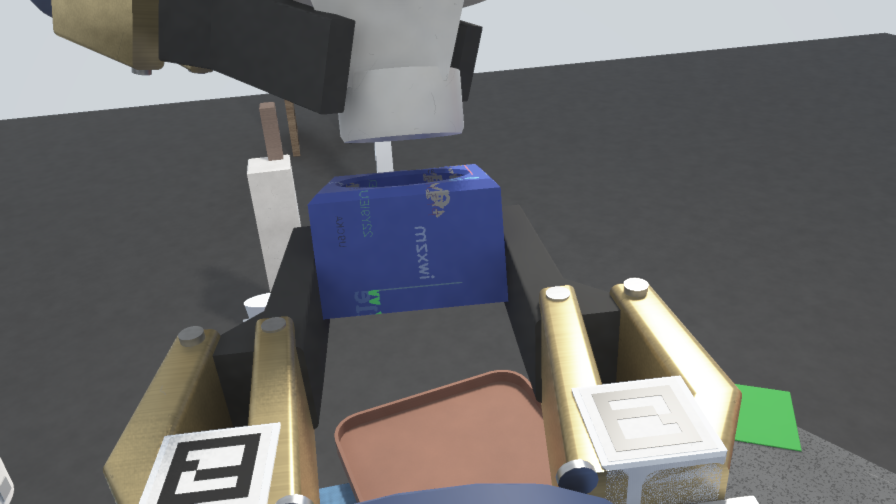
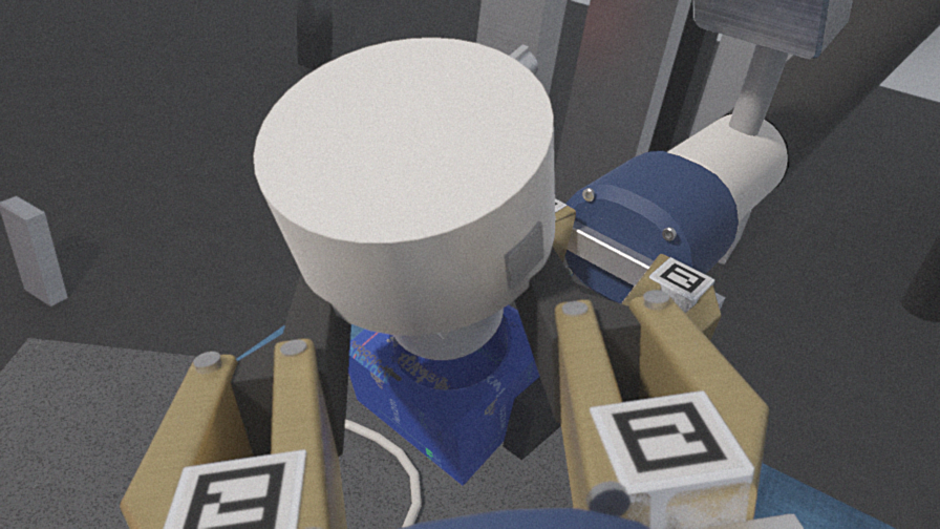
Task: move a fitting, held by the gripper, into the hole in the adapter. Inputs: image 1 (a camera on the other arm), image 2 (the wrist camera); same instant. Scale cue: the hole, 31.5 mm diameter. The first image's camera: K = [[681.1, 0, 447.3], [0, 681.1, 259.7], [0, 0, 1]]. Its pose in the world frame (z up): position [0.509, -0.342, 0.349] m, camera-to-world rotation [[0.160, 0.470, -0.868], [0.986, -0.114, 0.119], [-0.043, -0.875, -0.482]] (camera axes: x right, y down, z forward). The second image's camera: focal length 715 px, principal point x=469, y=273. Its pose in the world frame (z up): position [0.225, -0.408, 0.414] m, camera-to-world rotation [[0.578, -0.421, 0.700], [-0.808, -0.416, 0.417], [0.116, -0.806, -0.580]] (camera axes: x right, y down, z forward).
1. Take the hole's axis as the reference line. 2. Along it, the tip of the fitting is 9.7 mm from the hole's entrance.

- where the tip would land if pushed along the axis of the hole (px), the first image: x=407, y=177
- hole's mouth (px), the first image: x=403, y=177
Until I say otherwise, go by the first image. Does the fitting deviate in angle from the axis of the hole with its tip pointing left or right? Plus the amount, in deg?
left, 0.5 degrees
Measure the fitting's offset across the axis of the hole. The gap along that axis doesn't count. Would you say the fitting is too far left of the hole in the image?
No
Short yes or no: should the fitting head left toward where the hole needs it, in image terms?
Yes
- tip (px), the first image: x=403, y=137
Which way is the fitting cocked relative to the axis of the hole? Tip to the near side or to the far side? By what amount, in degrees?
near side, 5.1 degrees
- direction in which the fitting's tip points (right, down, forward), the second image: [0.11, 0.61, 0.79]
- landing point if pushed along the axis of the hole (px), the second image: x=448, y=334
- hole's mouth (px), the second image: x=449, y=338
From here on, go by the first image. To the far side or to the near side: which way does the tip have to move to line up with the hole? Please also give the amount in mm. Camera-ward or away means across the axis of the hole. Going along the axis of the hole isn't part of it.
far side, 0.7 mm
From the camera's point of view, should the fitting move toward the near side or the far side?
Toward the far side.
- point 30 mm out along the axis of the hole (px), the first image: x=390, y=52
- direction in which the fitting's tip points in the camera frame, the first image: [0.08, 0.99, 0.14]
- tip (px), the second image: x=446, y=312
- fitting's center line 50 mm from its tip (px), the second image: x=413, y=176
